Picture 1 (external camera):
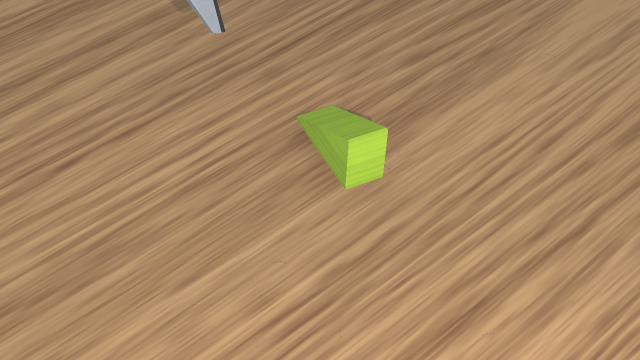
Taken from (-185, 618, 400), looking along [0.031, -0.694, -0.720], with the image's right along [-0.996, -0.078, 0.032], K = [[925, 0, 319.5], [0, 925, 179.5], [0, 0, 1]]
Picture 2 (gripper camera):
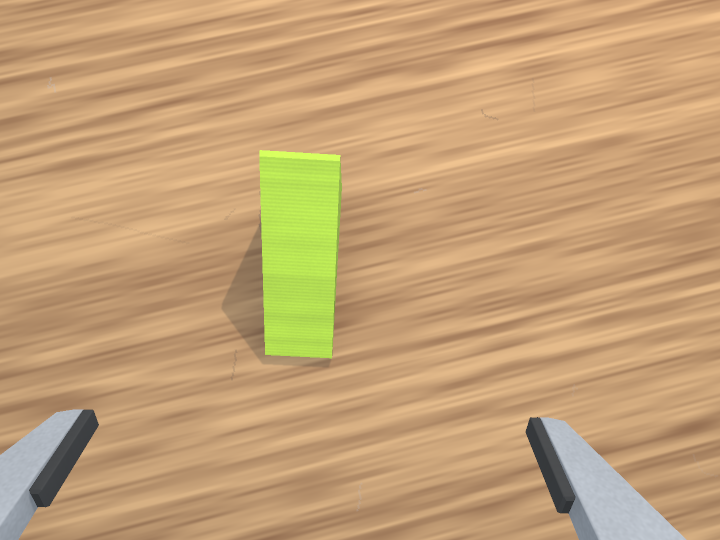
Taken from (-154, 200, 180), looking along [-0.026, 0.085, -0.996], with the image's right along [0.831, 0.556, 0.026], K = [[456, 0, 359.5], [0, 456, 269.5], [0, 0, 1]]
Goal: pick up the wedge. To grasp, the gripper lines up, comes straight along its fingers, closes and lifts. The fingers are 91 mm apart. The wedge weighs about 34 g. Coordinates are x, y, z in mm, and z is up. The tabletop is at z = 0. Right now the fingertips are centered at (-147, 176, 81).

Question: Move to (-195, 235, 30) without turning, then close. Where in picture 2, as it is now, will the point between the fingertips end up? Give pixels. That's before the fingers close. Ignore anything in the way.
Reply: (304, 154)

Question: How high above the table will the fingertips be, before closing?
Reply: 30 mm

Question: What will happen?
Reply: It's held firmly, and lifts cleanly.

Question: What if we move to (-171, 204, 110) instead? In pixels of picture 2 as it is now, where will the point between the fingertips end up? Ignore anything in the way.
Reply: (277, 226)

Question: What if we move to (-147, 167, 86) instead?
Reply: (286, 466)
